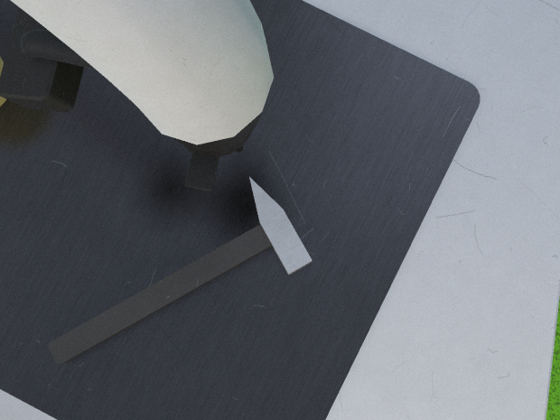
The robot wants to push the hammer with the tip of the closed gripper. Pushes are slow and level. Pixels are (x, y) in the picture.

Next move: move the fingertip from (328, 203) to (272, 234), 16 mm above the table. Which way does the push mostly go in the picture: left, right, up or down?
left

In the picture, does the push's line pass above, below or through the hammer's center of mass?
Through it

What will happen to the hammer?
It slides along with almost no turn.
